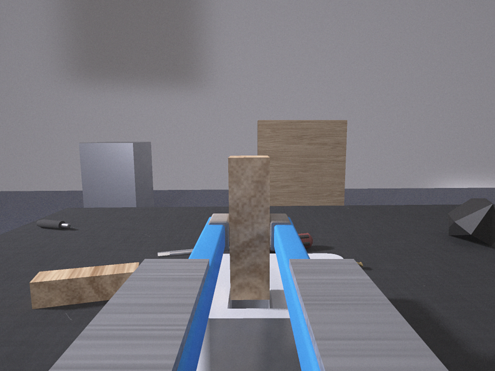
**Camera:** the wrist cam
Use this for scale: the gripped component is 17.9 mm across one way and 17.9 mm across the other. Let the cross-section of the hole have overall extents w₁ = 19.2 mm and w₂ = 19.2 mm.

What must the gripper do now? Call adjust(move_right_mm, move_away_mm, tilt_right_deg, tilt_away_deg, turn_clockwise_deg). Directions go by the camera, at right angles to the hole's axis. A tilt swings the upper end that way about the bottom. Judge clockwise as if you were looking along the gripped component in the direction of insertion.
adjust(0.0, 0.2, 0, 0, 0)
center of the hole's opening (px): (250, 297)
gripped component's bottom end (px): (250, 290)
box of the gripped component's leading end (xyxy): [230, 282, 269, 299]
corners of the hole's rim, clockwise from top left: (231, 288), (268, 288), (271, 307), (229, 307)
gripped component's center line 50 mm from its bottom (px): (249, 188)
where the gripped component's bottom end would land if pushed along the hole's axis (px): (250, 297)
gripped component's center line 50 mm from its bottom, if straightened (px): (249, 188)
